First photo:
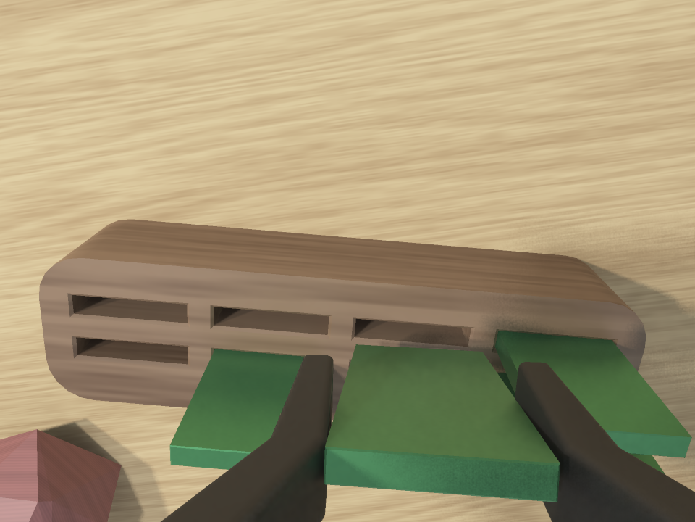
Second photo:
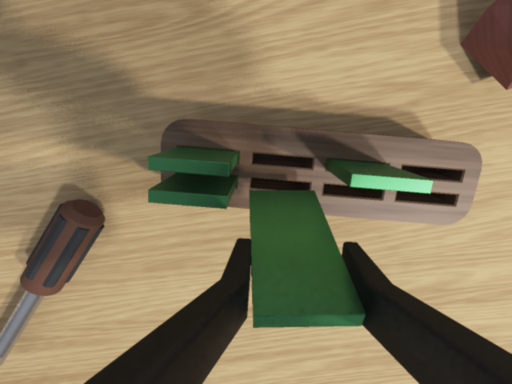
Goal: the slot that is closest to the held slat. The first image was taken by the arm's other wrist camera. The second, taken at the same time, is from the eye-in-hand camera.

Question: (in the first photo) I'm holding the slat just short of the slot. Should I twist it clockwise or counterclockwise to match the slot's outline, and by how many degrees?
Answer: Clockwise, 3.2 degrees.

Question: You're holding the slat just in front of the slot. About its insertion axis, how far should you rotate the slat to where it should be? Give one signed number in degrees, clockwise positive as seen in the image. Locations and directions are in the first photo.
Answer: +3.2°

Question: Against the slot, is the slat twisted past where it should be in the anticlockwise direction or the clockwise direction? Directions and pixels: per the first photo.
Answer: anticlockwise

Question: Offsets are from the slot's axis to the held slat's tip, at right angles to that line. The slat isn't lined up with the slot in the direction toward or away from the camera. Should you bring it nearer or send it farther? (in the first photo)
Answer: Farther

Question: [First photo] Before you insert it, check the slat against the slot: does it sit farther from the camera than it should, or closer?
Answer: Closer

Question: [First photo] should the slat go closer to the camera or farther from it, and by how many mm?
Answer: farther from the camera, 1.0 mm

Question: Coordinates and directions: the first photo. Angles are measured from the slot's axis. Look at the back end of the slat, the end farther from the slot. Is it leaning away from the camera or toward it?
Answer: Toward it

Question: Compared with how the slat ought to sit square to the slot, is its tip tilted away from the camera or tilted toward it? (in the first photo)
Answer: Away from the camera

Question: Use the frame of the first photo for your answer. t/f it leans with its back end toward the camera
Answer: true
